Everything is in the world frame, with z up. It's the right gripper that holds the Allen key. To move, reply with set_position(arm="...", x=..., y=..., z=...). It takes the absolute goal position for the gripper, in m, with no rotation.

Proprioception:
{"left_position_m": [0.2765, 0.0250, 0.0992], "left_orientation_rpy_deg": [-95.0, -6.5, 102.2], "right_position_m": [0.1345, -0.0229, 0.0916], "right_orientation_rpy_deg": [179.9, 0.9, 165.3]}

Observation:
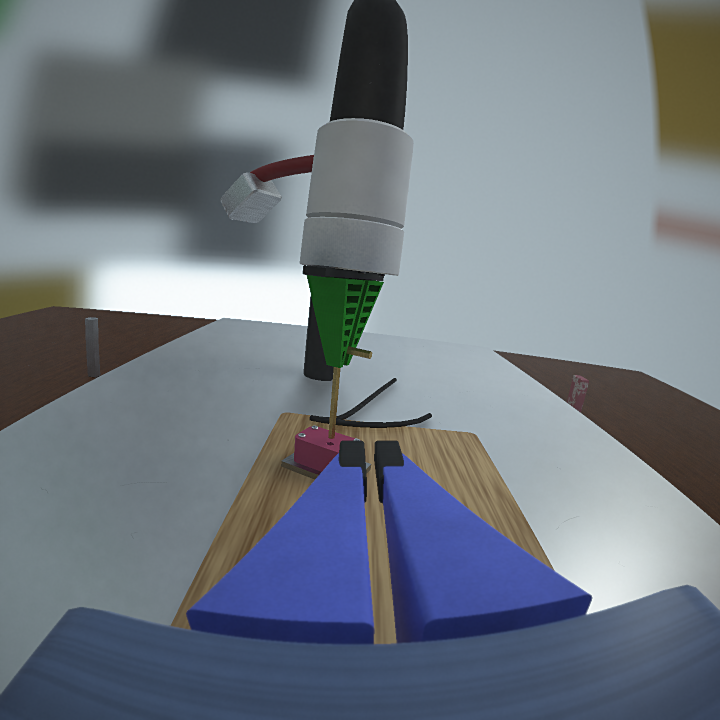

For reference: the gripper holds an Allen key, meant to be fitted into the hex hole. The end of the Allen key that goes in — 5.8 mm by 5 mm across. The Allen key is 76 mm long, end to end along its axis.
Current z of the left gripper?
0.0992
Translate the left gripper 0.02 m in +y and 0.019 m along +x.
set_position(arm="left", x=0.2955, y=0.0450, z=0.0992)
